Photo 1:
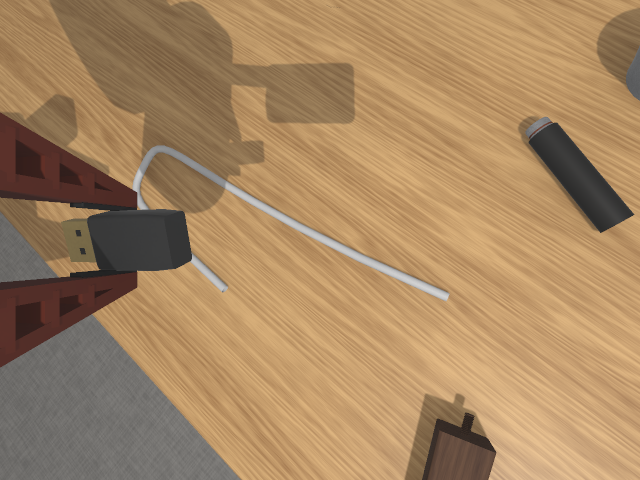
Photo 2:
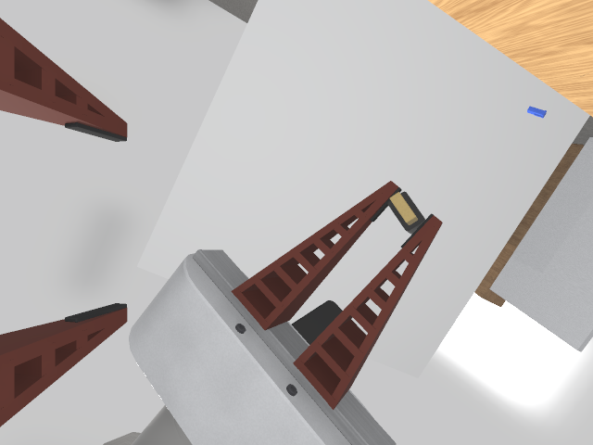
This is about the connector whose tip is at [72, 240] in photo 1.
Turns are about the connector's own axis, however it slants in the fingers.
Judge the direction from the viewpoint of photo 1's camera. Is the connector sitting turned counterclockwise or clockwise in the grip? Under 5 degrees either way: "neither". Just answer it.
counterclockwise

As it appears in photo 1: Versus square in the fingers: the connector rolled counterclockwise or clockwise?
counterclockwise

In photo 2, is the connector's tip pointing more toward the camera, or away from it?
toward

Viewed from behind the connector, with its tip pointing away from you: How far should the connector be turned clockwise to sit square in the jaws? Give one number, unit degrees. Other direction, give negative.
+15

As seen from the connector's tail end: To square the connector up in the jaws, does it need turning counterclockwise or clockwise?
clockwise
